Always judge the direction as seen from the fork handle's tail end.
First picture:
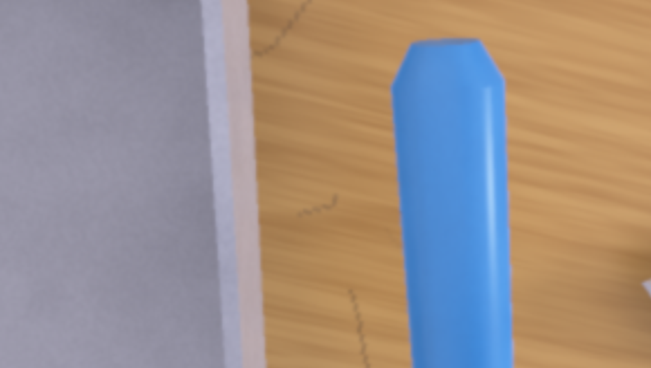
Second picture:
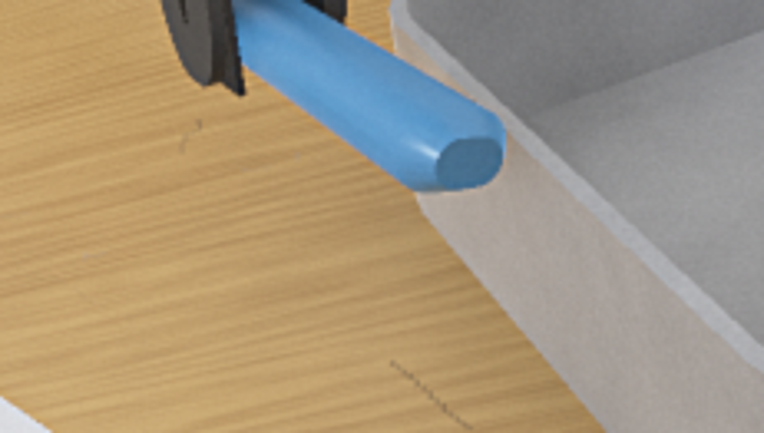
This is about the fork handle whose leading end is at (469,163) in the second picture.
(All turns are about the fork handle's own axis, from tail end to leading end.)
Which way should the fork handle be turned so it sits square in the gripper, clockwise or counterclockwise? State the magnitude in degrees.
Clockwise, 14°
